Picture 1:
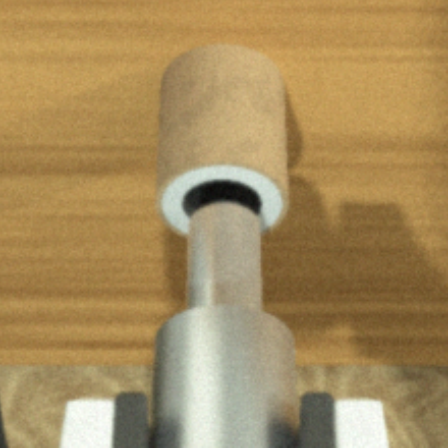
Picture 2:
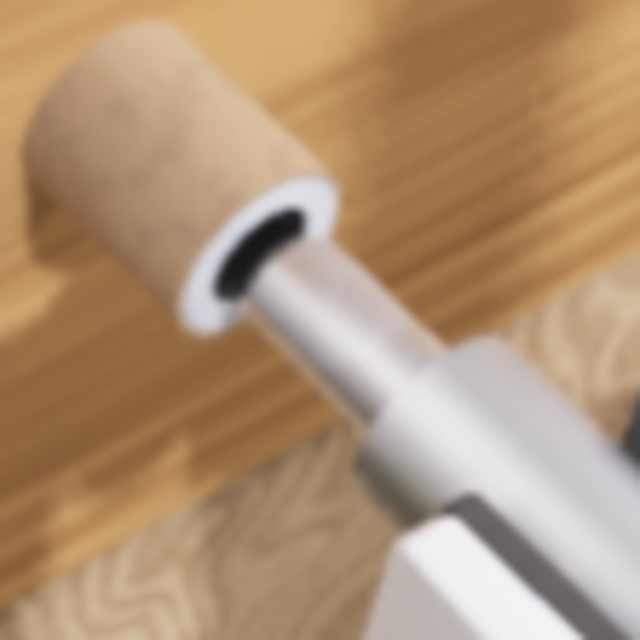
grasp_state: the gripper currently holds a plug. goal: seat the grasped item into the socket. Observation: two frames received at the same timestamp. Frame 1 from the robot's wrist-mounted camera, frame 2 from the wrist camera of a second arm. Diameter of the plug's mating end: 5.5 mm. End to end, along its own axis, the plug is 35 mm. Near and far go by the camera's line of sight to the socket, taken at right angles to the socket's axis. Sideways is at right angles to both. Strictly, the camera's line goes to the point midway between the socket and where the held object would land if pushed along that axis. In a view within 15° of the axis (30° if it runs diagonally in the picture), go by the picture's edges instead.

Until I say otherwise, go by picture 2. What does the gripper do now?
It's lined up and straight, so guide it straight in.
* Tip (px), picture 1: [224, 216]
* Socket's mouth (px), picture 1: [221, 203]
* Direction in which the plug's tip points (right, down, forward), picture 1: [0.00, -0.63, 0.78]
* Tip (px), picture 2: [278, 269]
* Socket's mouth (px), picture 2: [259, 254]
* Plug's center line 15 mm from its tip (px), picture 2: [490, 474]
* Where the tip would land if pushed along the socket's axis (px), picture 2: [262, 253]
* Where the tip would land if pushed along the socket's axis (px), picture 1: [224, 203]
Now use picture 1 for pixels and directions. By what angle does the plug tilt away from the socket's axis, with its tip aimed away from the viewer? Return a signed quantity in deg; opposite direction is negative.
0.0
